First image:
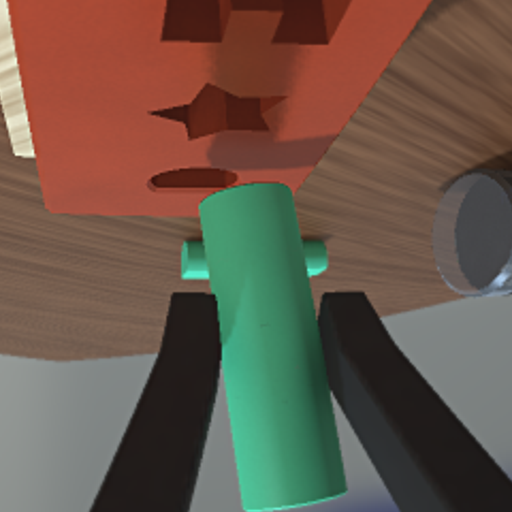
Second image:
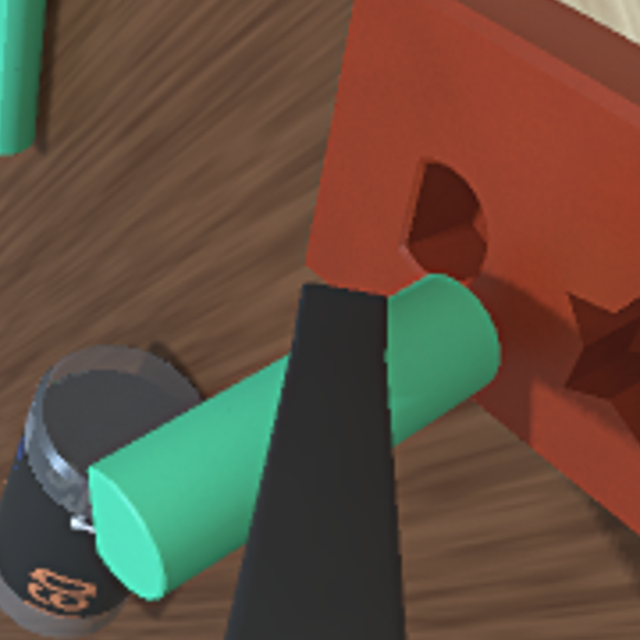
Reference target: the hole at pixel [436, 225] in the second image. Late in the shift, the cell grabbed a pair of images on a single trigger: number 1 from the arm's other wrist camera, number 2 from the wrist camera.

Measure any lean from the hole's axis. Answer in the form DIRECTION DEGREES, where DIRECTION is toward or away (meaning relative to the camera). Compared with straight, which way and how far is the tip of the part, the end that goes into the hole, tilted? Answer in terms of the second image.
toward 4
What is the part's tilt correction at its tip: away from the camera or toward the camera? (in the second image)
The tip needs 4° away from the camera.
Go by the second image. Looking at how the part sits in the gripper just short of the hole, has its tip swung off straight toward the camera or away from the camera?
Its tip has swung 4° toward the camera.
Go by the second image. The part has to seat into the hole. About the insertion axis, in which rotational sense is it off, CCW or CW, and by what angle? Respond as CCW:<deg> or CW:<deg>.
CCW:3
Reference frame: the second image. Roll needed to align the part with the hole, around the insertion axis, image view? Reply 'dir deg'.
cw 3
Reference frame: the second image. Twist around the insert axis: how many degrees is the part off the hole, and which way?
3°, counterclockwise
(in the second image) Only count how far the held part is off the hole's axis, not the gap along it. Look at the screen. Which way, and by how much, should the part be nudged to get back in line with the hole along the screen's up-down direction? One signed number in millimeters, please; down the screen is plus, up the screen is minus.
-15.3 mm
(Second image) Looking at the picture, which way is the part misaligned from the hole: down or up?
Down
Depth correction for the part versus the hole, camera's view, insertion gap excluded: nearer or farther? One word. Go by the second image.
farther
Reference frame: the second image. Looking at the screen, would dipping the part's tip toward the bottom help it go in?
Yes
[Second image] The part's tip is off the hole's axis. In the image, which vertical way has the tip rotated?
Up
